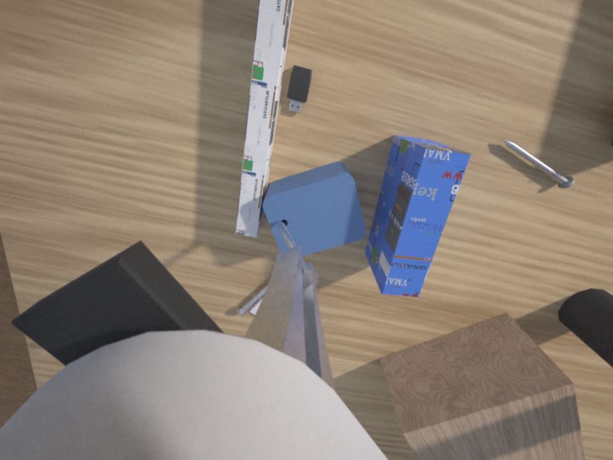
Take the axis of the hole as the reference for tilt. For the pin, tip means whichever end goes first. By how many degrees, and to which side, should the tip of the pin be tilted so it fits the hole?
17° to the right
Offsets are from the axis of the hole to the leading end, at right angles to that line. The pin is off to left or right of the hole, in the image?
Left
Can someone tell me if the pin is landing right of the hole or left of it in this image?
It's landing left of it.
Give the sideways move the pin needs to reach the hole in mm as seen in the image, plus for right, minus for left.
+3.4 mm
